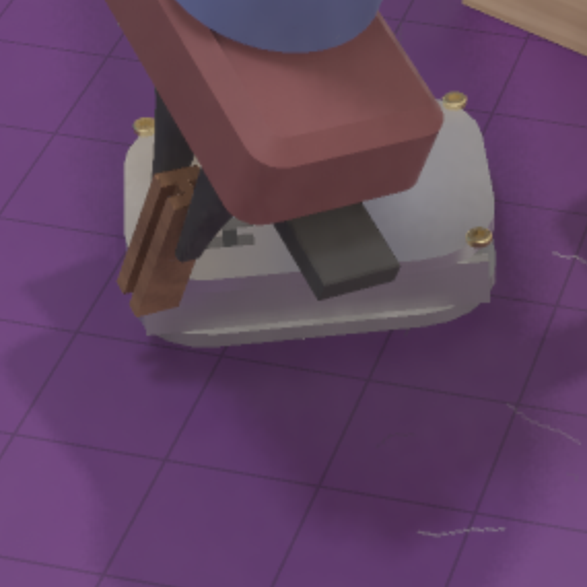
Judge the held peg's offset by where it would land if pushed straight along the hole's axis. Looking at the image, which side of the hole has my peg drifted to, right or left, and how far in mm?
Left, 20 mm
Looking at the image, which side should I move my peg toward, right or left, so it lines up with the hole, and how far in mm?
Right, 20 mm
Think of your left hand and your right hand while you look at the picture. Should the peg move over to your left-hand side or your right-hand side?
It should move over to the right-hand side.
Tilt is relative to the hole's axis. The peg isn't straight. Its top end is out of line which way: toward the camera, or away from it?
toward
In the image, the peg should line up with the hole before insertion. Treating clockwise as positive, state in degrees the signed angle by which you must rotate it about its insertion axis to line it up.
+25.0°
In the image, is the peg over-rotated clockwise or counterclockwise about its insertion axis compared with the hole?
counterclockwise
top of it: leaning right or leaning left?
right
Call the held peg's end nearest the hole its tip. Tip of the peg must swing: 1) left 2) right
2
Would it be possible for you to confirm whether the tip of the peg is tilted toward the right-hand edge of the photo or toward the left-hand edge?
It is tilted toward the left-hand edge.
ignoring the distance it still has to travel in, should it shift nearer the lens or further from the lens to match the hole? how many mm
further from the lens, 23 mm
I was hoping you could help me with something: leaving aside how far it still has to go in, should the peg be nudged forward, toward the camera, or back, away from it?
back
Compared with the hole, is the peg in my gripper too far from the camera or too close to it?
It's too close to the camera.
